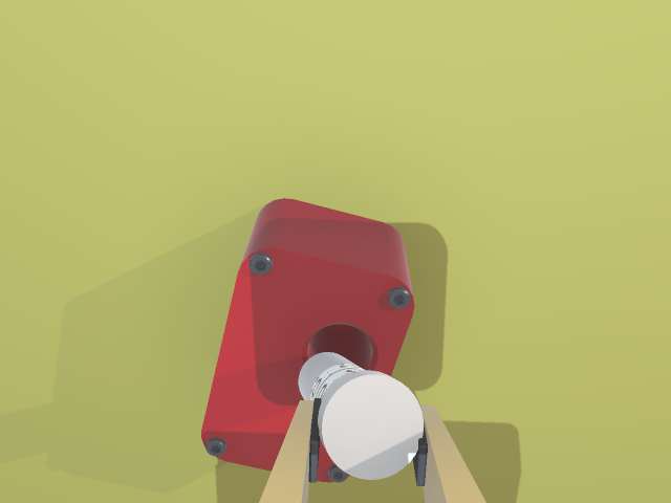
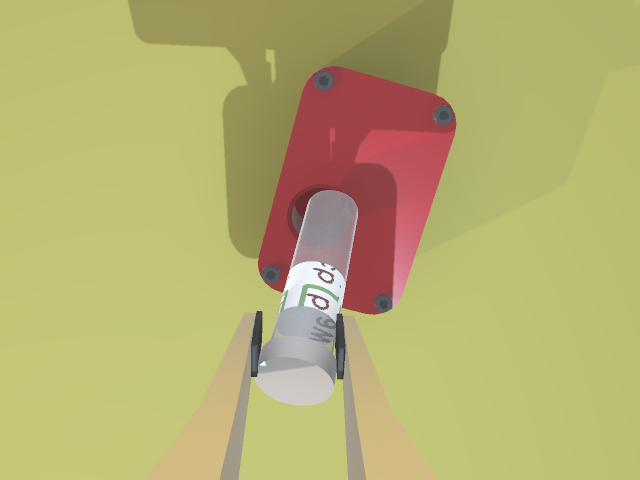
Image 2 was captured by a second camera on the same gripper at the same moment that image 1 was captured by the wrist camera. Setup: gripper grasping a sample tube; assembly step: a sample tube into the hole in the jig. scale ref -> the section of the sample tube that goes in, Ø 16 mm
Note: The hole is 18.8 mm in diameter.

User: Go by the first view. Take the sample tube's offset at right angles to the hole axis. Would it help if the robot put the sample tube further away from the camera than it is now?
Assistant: No

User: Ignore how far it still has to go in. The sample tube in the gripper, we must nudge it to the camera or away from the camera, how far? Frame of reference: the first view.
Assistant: To the camera, 4.4 mm.

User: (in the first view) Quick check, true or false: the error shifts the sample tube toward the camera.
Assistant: False

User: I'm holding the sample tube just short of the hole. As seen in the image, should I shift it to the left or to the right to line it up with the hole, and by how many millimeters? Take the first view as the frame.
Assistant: To the right, 3.5 mm

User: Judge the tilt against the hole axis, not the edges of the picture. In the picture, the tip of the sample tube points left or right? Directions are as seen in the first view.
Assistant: left

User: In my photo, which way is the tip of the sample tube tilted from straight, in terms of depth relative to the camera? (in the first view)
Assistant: Away from the camera
